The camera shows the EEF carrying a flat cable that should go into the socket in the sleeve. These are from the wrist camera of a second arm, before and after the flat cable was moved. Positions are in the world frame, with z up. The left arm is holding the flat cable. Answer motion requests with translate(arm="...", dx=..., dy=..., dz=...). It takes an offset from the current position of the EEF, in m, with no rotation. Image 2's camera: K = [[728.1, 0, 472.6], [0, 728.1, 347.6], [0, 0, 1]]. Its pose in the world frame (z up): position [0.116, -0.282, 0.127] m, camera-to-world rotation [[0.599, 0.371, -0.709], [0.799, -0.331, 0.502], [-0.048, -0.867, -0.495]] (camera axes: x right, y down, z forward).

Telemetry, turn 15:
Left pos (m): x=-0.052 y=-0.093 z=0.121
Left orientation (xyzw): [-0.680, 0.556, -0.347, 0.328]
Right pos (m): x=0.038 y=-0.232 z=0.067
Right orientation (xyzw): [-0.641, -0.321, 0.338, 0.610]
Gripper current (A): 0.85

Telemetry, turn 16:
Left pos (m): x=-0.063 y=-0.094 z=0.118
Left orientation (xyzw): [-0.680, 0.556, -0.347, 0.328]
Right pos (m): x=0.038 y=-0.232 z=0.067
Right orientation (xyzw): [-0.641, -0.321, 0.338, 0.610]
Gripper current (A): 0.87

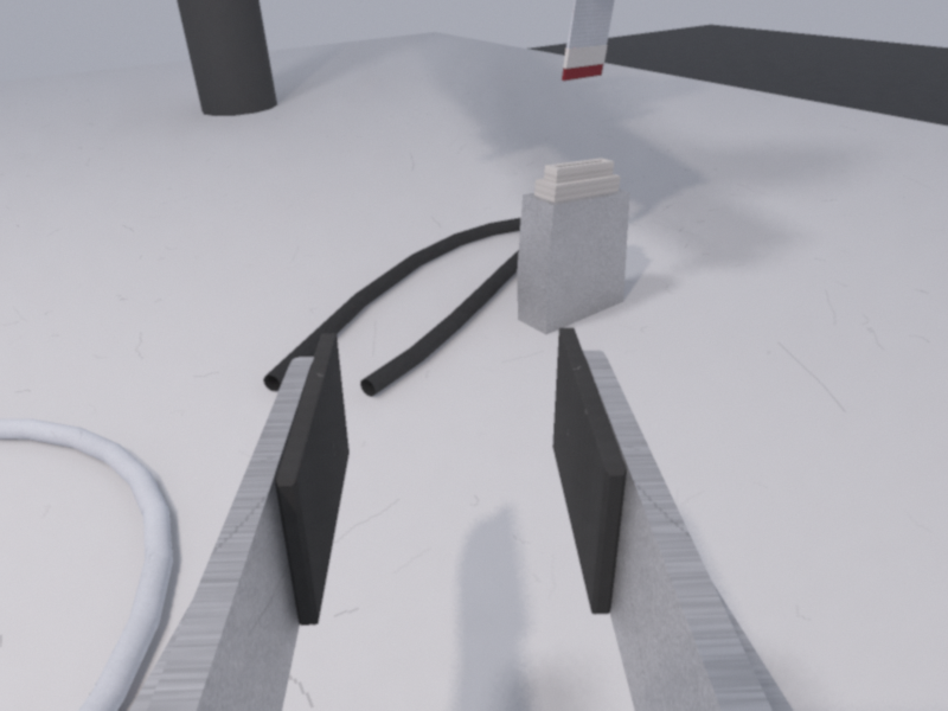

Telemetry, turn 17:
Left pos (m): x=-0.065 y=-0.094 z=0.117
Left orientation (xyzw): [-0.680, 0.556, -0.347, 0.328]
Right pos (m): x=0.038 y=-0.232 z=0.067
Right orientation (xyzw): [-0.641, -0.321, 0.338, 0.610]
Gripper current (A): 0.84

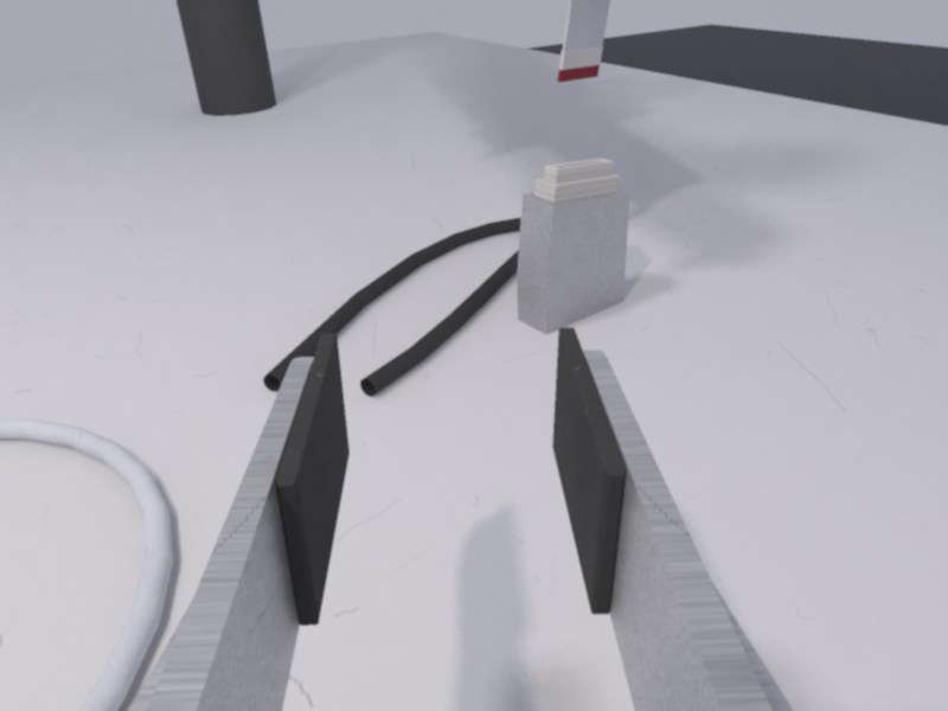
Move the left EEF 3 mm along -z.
translate(arm="left", dx=0.000, dy=0.000, dz=-0.003)
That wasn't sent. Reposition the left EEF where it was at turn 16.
translate(arm="left", dx=0.002, dy=0.000, dz=0.001)
